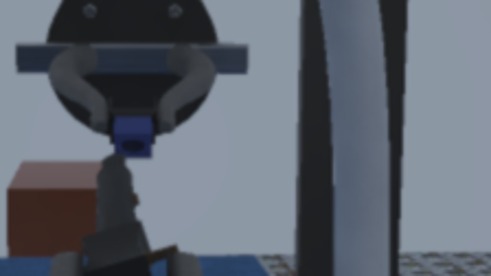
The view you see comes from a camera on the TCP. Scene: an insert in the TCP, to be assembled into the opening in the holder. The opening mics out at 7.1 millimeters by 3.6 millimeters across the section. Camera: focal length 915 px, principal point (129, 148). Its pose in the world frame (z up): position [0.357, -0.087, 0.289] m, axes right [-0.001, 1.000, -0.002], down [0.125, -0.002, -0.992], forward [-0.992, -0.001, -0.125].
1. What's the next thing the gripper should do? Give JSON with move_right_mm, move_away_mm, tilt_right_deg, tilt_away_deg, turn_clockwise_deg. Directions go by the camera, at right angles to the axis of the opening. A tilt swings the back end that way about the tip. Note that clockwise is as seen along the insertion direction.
{"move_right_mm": 5.2, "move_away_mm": 6.0, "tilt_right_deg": -2, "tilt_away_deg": 1, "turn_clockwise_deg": 17}
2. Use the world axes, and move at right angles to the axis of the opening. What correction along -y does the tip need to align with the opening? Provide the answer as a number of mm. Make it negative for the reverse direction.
-5.0
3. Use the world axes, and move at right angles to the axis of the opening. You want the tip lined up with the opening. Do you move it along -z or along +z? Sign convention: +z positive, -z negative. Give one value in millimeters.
-6.0
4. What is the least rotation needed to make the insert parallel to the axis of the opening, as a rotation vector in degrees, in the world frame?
[0, 1, -2]
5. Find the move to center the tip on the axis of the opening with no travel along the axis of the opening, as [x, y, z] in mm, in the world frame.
[-1.1, 5.0, -6.0]
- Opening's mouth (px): (133, 146)
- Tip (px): (113, 158)
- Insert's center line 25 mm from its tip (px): (115, 190)
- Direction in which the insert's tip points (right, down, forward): [-0.03, -0.28, 0.96]
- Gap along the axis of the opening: 30.5 mm
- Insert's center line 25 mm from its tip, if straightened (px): (111, 192)
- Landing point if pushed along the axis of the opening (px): (115, 125)
